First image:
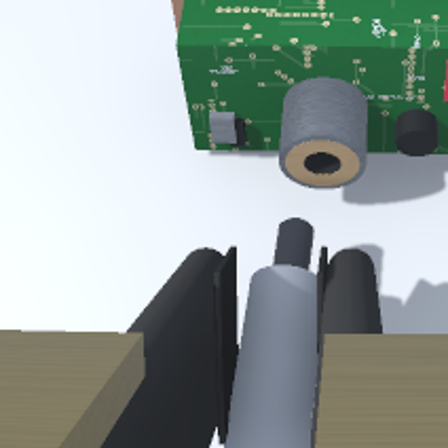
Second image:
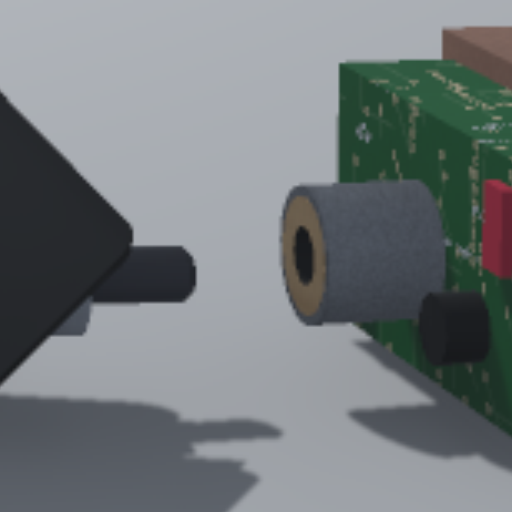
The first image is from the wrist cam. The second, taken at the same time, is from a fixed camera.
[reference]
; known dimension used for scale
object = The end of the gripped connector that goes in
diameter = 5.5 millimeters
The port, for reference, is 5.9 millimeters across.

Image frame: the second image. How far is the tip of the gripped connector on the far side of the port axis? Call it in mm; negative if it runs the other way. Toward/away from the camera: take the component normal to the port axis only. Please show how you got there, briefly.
The second image: tip at (190, 273), port at (304, 255)
The first image: tip at (297, 224), port at (322, 163)
Let g be the gap along the axis, d the offset away from the second image's camera, and s the offset downward in the second image
s ≈ 1.1 mm
In the second image it looks 11.0 mm out along the axis: 0.94 g + 0.34 d = 11.0
In the first image it looks -3.4 mm across the axis (right is positive): -0.95 d + 0.31 s = -3.4
Solving: g = 10.3 mm, d = 3.9 mm
Final answer: +3.9
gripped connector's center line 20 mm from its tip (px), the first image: (281, 339)
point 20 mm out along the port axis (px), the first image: (317, 272)
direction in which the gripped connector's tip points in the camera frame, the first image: [0.09, -0.80, 0.59]
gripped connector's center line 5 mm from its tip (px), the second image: (139, 274)
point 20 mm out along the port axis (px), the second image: (103, 267)
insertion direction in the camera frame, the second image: [0.86, -0.11, 0.50]
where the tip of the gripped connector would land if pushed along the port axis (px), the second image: (291, 267)
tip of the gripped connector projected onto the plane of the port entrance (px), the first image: (300, 171)
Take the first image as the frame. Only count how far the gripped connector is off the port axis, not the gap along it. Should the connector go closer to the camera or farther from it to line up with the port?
Closer
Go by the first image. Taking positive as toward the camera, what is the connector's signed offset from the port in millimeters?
-2.3 mm
